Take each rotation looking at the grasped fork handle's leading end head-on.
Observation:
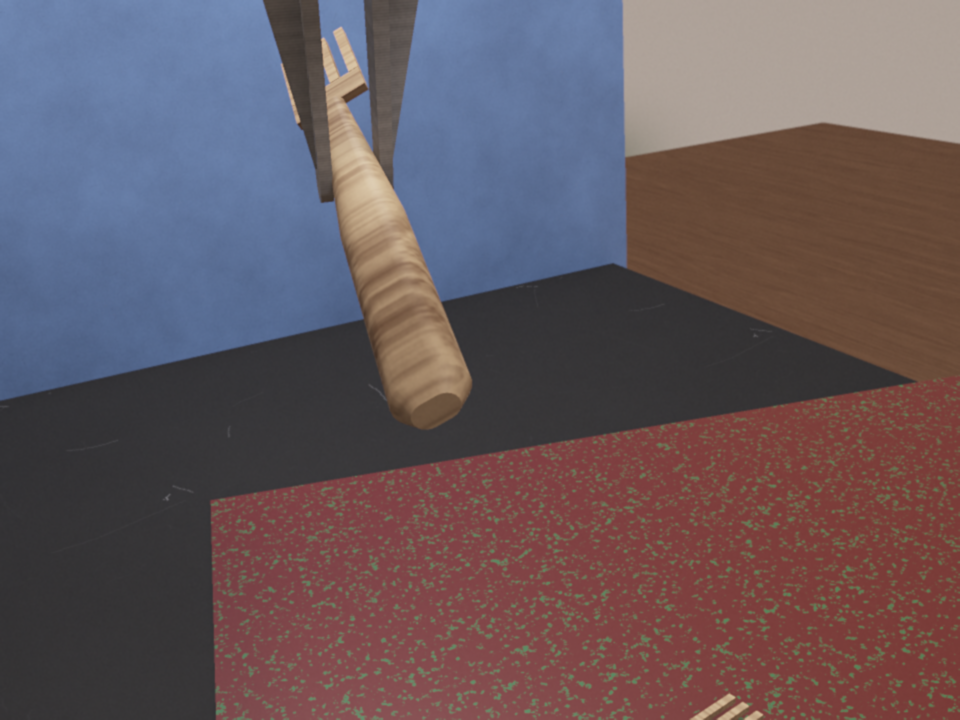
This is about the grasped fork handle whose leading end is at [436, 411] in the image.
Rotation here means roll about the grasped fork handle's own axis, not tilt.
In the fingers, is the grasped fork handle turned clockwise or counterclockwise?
Counterclockwise
